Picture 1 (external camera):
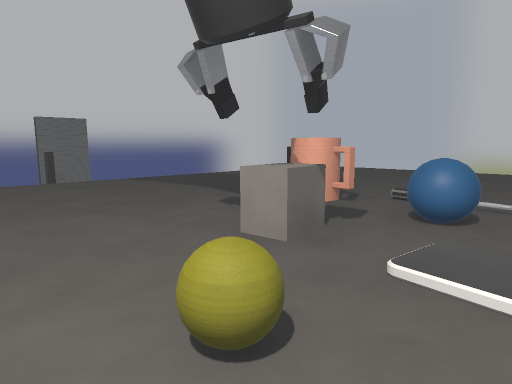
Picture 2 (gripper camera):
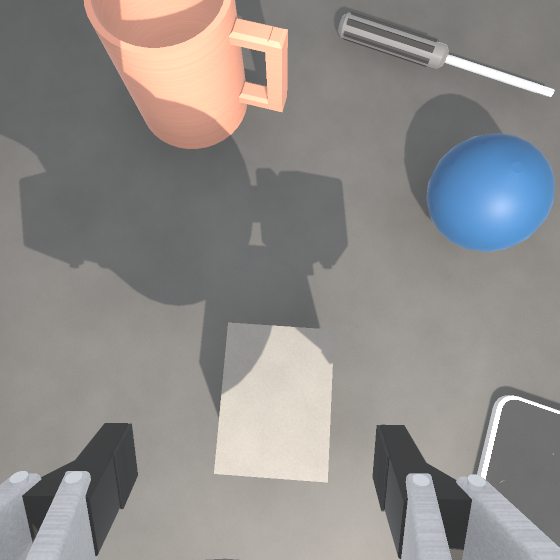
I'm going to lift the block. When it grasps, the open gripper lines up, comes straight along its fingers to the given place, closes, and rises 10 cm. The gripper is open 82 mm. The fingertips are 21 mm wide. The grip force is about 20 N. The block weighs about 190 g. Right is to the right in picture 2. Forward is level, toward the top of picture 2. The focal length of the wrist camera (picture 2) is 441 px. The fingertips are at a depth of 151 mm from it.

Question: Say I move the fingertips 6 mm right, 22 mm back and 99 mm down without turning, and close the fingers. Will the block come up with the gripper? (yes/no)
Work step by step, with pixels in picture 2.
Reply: Open fingertips: (202, 461) and (351, 462)
Their height above the table: 10 mm
Way in: clear.
The fingers overlap it by 17 mm from their tips.
Width at the pads: 49 mm
Once gripped, the pads press on it head-on.
Weight: about 190 g
Center of mass: (277, 396)
The pads can hold that.
Answer: yes
